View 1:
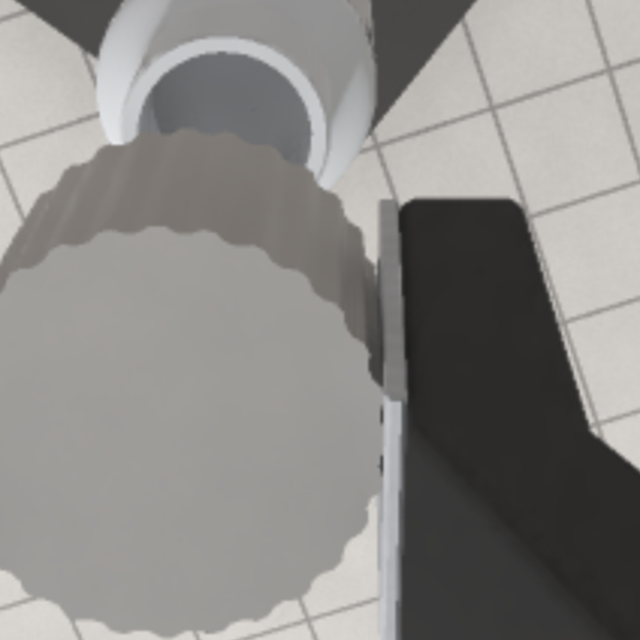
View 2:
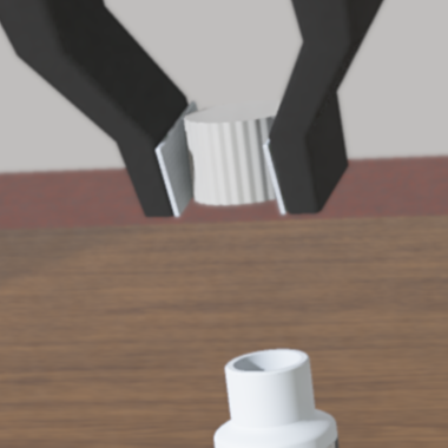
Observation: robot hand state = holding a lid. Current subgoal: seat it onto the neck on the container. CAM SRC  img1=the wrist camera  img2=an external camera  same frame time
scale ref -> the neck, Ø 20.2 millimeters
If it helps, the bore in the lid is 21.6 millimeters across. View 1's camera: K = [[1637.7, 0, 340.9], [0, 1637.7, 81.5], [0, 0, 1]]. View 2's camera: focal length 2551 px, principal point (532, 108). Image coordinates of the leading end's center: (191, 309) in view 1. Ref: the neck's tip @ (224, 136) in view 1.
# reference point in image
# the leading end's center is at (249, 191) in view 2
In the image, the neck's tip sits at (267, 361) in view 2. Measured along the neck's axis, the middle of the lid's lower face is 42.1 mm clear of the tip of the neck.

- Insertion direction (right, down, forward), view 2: [0.09, 0.98, 0.18]
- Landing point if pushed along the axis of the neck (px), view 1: (230, 136)
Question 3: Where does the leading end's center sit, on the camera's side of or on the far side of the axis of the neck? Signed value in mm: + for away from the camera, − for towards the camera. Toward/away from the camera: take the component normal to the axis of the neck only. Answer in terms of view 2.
-0.2
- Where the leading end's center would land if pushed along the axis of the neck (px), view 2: (269, 361)
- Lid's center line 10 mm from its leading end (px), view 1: (177, 369)
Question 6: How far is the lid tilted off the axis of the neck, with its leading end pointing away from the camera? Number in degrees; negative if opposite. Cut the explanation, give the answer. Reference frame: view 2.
+0.1
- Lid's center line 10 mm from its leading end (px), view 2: (244, 151)
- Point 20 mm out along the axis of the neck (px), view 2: (257, 281)
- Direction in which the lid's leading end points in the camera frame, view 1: [0.00, -0.26, 0.97]
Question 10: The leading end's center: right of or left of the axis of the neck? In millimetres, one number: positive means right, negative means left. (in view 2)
+0.5
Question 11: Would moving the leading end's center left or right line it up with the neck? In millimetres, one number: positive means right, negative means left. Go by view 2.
-0.5
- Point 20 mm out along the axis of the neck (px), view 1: (207, 205)
